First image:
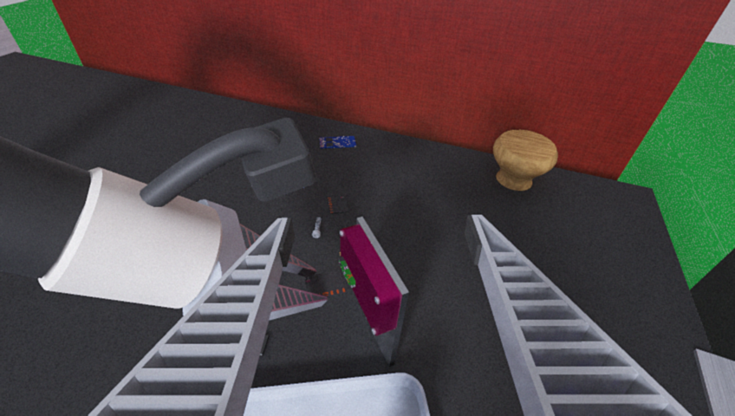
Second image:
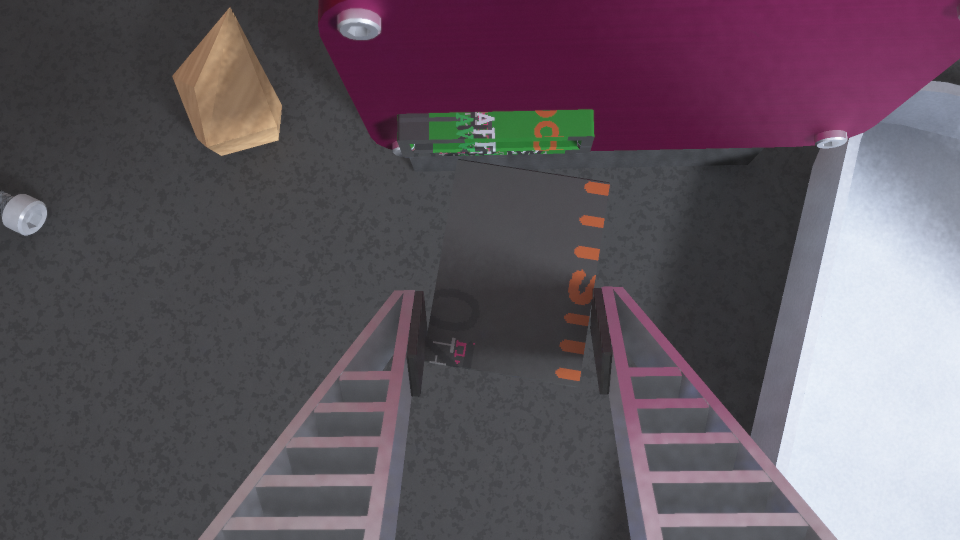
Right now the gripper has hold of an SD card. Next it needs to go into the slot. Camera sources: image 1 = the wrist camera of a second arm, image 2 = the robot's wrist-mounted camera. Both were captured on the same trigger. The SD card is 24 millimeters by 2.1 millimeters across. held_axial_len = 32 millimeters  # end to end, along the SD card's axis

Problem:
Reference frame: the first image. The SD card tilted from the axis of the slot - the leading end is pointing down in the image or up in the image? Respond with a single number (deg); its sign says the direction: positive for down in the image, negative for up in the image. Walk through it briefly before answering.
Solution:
Leading end at (343, 280)
30 mm back along its center line: (308, 288)
If it were straight, that would be at (309, 291)
The difference has a component of 3.8 px up in the image
At about 1.2 px/mm, that's 3.8 / 1.2 = 3.2 mm
Its rear end leans asin(3.2 / 30) = 6° that way, so its leading end points down in the image
So: 6
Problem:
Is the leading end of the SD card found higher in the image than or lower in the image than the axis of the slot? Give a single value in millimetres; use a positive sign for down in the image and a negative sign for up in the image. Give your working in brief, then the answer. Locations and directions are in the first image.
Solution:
Leading end at (343, 280), slot at (344, 272)
Gap along the axis ≈ 3.3 mm
Pushed straight in, it lands at (346, 279)
Its miss has a component of 7.2 px down in the image
Scale that way ≈ 1.17 px/mm
Offset = 7.2 / 1.17 = 6.2 mm
So: 6.2
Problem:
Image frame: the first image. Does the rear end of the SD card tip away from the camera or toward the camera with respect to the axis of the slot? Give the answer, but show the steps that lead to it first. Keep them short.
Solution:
If it were straight, the SD card would be seen about 78° from end-on
It's seen about 87° from end-on
Its rear end leans 87 - 78 = 9° away from the camera, so its leading end points toward the camera
So: Away
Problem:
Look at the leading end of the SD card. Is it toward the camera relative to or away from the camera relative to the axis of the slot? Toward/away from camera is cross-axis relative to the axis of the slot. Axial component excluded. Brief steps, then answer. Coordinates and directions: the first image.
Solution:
The first image: leading end at (343, 280), slot at (344, 272)
The second image: leading end at (533, 171), slot at (495, 146)
Let g be the gap along the axis, d the offset away from the first image's camera, and s the offset downward in the first image
s ≈ 6.2 mm
In the first image it looks 3.0 mm out along the axis: 0.98 g + 0.22 d = 3.0
In the second image it looks 5.8 mm across the axis (right is positive): -0.56 d + 0.83 s = 5.8
Solving: g = 3.3 mm, d = -1.2 mm
So: Toward
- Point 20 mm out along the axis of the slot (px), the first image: (322, 279)
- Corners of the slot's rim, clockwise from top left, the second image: (412, 144), (579, 141), (577, 148), (415, 152)
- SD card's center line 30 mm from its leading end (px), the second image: (502, 361)
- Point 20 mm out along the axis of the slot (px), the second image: (497, 274)
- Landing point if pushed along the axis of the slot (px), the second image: (532, 151)
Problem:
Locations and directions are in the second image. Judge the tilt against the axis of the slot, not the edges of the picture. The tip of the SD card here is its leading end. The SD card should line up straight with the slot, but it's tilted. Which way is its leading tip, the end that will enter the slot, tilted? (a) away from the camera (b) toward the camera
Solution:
b
